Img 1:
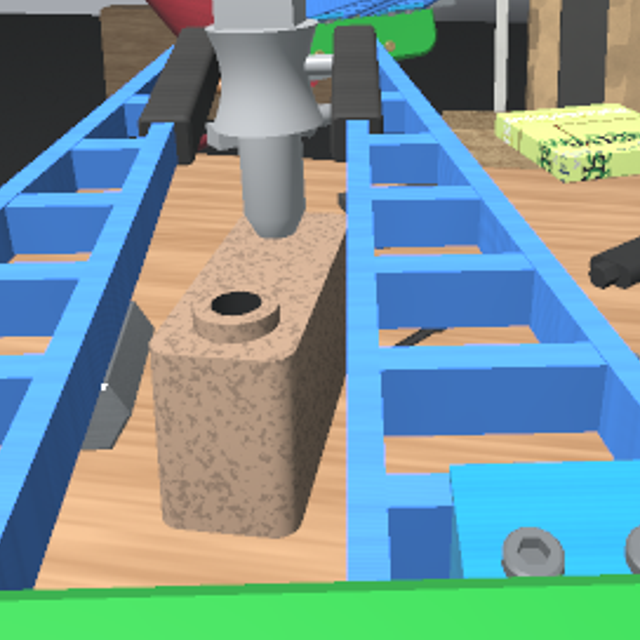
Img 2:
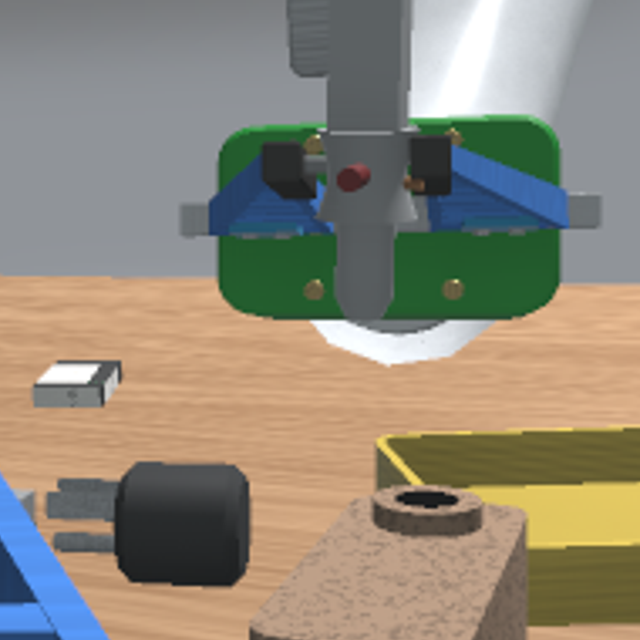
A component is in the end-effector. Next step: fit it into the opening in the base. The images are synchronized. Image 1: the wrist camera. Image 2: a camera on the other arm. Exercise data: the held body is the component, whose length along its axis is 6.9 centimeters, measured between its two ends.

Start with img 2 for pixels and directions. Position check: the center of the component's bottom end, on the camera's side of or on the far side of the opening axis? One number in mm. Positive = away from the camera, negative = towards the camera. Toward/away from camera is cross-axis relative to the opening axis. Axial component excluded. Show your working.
Img 2: tip at [363, 317], opening at [426, 499]
Img 1: tip at [276, 231], opening at [236, 303]
Let g be the gap along the axis, d the offset away from img 2's camera, and s the offset to the right in img 2
s ≈ -10.6 mm
In img 2 it looks 33.8 mm out along the axis: 0.96 g + 0.28 d + 0.01 s = 33.8
In img 1 it looks 11.2 mm out along the axis: 0.89 g - 0.45 d + 0.05 s = 11.2
Solving: g = 27.2 mm, d = 27.8 mm
Answer: 27.8
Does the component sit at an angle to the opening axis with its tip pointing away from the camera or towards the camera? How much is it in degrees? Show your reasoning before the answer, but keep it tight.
If it were straight, the component would be seen about 81° from end-on
It's seen about 78° from end-on
Its rear end leans 81 - 78 = 3° towards the camera, so its tip points away from the camera
Answer: away, 3 degrees
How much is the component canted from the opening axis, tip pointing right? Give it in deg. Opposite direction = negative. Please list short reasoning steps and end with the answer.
Tip at [363, 317]
50 mm back along its center line: [369, 50]
If it were straight, that would be at [360, 50]
The difference has a component of 9.9 px right
At about 5.68 px/mm, that's 9.9 / 5.68 = 1.7 mm
Its rear end leans asin(1.7 / 50) = 2° that way, so its tip points left
Answer: -2
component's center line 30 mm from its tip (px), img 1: [264, 59]
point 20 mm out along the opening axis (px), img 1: [231, 212]
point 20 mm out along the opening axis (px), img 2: [426, 385]
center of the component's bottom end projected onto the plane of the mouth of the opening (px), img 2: [365, 457]
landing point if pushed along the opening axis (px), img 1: [281, 375]
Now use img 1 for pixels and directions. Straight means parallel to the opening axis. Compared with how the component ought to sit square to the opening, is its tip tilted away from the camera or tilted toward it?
Toward it
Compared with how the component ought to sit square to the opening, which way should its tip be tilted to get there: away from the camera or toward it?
Away from the camera
